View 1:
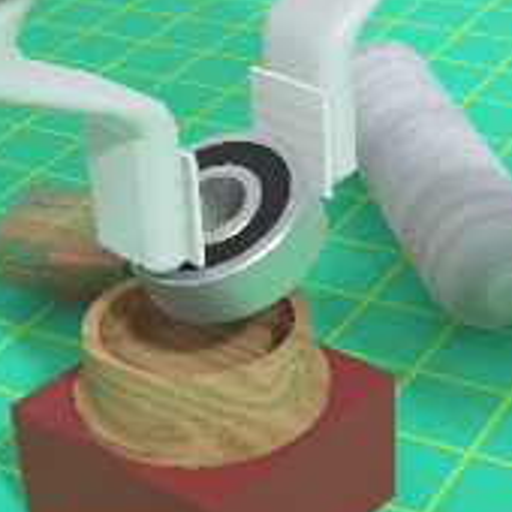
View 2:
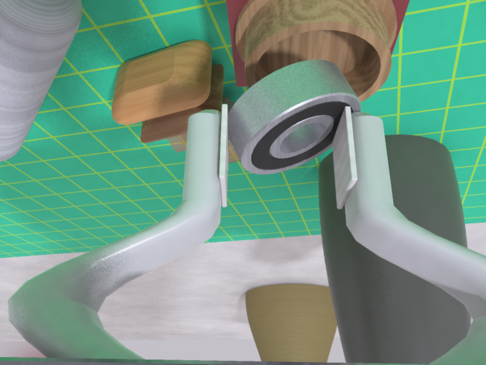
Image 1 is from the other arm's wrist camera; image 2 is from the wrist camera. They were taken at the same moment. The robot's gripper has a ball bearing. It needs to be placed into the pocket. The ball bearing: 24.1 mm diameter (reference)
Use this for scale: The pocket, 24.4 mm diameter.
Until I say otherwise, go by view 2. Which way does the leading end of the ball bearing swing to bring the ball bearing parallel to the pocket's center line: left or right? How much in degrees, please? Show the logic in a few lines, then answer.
Leading end at x=284, y=105
10 mm back along its center line: x=308, y=148
If it were straight, that would be at x=285, y=152
The difference has a component of 22.7 px right
At about 5.59 px/mm, that's 22.7 / 5.59 = 4.1 mm
Its back end leans asin(4.1 / 10) = 24° that way, so its leading end points left
Final answer: 24° right
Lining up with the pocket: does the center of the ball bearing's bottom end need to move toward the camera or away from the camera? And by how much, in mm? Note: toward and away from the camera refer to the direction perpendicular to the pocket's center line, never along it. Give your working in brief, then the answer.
View 2: leading end at x=284, y=105, pocket at x=316, y=74
View 1: leading end at x=233, y=245, pocket at x=196, y=320
Let g be the gap along the axis, d the offset away from view 2's camera, and s the offset to the right in view 2
s ≈ -6.5 mm
In view 2 it looks 5.2 mm out along the axis: 0.79 g + 0.61 d + 0.03 s = 5.2
In view 1 it looks 5.4 mm across the axis (right is positive): -0.74 d - 0.67 s = 5.4
Solving: g = 7.9 mm, d = -1.4 mm
Final answer: 1.4 mm away
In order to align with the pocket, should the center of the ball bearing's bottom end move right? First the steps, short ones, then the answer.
Leading end at x=284, y=105, pocket at x=316, y=74
Gap along the axis ≈ 7.9 mm
Pushed straight in, it lands at x=283, y=72
Its miss has a component of 33.3 px left
Scale that way ≈ 5.15 px/mm
Offset = 33.3 / 5.15 = 6.5 mm
Final answer: yes
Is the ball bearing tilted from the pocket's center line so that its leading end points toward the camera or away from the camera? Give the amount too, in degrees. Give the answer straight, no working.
4° toward
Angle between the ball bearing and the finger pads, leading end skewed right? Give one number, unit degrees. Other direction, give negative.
-24
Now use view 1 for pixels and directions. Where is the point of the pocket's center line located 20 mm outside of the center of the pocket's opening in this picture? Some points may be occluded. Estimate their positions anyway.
x=183, y=174
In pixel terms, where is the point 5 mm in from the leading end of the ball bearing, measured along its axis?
x=218, y=218
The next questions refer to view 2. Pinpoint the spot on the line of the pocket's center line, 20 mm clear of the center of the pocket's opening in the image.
x=322, y=164
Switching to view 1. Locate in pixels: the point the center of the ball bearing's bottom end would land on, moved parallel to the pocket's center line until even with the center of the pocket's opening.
x=237, y=299
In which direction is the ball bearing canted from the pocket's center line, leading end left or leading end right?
right
